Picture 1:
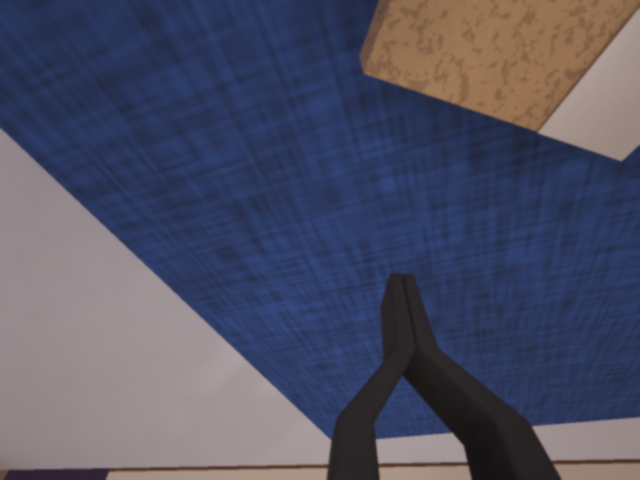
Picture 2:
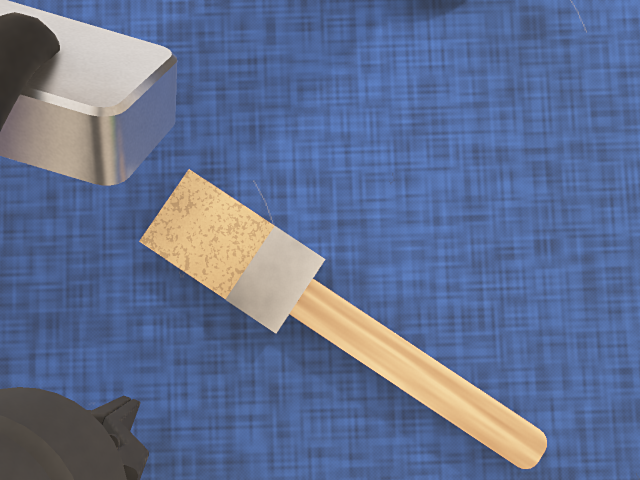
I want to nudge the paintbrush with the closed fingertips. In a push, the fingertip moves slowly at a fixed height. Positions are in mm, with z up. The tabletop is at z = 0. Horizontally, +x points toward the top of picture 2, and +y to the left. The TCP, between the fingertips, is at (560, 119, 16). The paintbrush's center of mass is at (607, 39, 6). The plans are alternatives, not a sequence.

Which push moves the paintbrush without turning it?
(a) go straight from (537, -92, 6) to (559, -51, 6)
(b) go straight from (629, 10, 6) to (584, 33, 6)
(a)

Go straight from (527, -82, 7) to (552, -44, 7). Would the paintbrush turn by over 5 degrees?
No

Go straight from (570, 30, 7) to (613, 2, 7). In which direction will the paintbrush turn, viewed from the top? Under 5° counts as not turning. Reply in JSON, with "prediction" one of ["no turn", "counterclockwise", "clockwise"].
{"prediction": "counterclockwise"}

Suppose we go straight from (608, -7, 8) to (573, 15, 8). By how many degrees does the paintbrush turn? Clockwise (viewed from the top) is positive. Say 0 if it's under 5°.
21

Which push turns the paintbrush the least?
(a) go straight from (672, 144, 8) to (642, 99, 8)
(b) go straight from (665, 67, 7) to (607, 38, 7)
(a)

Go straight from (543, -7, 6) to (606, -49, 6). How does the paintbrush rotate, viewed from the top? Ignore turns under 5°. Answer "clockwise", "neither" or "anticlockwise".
anticlockwise

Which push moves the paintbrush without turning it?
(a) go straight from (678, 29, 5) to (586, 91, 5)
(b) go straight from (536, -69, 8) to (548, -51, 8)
(b)

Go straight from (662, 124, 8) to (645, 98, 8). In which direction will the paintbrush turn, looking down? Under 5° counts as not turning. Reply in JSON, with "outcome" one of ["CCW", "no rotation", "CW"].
{"outcome": "no rotation"}

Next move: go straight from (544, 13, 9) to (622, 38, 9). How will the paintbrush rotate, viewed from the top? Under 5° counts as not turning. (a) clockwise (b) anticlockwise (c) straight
b

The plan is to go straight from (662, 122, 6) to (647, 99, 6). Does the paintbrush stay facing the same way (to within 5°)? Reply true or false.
true

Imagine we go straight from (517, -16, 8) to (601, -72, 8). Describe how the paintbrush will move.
It slides, and turns counterclockwise by about 30° (seen from above).

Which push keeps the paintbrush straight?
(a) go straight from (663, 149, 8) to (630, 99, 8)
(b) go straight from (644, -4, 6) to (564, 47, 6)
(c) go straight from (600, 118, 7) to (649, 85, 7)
(a)
